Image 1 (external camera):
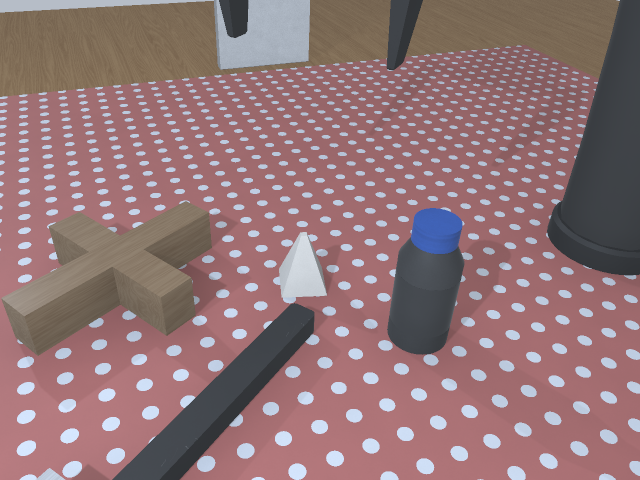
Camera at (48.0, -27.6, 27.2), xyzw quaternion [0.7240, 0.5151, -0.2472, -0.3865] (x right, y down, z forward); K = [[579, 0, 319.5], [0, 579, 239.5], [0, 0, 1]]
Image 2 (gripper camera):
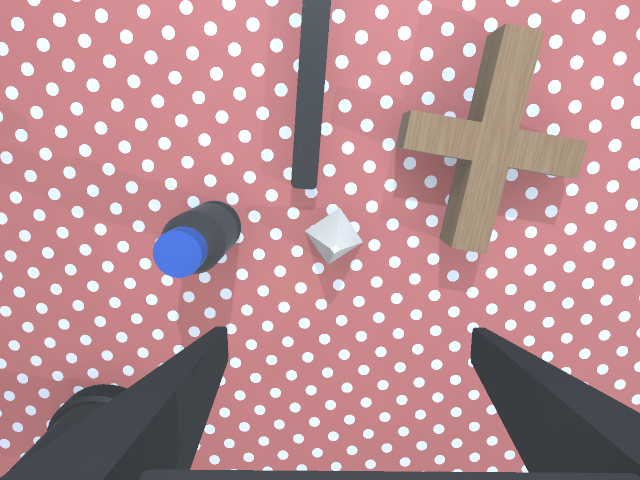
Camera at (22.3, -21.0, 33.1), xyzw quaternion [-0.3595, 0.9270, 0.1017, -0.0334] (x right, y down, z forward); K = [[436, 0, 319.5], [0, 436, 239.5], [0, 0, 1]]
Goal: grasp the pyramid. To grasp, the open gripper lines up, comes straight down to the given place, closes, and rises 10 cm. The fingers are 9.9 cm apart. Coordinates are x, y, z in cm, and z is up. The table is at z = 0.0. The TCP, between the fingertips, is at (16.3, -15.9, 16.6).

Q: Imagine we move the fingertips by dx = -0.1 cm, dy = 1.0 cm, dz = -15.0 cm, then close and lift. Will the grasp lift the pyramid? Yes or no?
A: No

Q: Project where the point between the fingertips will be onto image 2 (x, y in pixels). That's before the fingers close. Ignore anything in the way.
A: (329, 263)

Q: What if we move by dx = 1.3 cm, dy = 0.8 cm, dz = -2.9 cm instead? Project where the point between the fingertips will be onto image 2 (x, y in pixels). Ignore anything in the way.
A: (314, 310)

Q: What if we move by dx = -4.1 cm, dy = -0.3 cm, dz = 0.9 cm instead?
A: (429, 411)
